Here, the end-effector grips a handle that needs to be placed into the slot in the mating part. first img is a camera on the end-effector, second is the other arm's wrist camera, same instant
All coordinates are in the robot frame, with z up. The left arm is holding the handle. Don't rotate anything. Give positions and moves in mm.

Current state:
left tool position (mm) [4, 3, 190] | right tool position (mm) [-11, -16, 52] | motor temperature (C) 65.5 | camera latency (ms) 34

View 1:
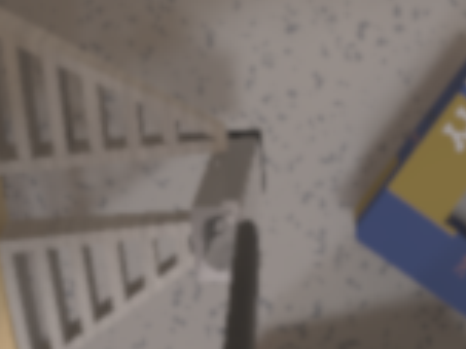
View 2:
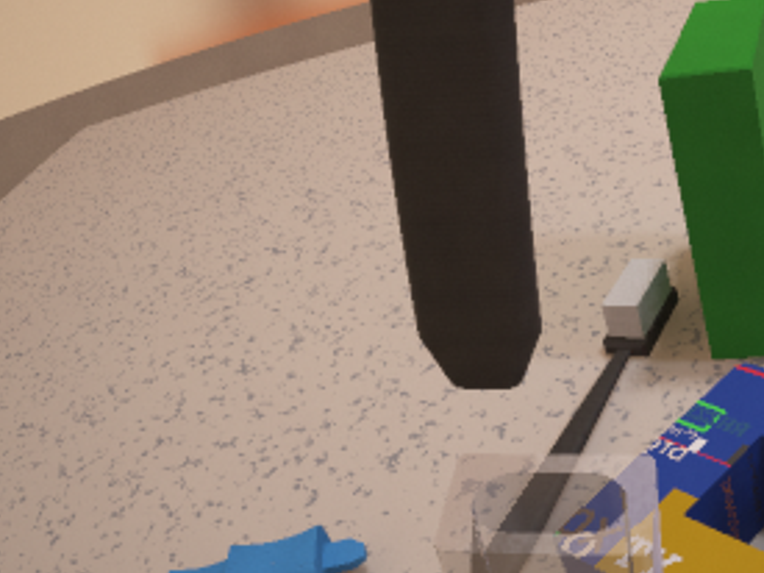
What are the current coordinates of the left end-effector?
[4, 3, 190]
